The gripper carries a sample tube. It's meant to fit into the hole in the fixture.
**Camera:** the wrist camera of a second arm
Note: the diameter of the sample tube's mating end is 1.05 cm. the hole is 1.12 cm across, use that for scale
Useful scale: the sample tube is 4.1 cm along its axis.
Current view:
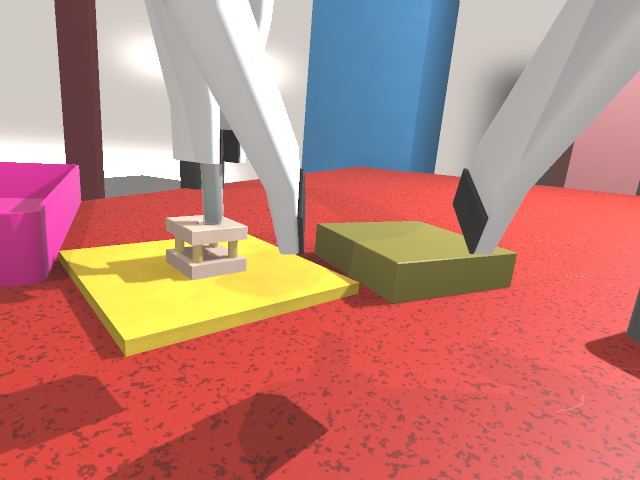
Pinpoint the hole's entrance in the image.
x=207, y=222
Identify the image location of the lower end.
x=213, y=222
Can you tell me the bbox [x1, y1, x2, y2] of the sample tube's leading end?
[204, 219, 222, 224]
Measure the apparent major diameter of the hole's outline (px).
22 px
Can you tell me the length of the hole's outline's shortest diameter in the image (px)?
5 px
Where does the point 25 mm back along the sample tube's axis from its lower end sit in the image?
x=211, y=174
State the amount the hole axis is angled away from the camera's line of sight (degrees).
77°
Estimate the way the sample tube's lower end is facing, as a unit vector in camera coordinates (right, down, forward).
[-0.04, 0.95, 0.31]
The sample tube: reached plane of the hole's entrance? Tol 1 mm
yes
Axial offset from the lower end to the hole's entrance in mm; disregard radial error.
0.5 mm
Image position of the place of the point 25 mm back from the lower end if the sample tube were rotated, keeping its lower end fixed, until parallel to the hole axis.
x=214, y=174
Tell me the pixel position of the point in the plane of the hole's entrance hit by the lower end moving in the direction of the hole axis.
x=213, y=223
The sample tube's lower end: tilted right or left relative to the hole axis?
right
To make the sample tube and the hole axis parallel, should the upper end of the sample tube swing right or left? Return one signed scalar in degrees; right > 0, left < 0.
3
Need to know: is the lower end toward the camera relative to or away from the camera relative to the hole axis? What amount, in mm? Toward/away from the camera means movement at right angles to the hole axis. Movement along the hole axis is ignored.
Unclear from this view: somewhere between 7.0 mm toward and 4.0 mm away. I'd look again from closer, or from another side.
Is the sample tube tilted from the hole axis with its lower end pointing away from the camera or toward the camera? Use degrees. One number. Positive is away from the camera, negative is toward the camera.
3
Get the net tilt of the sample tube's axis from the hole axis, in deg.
5°
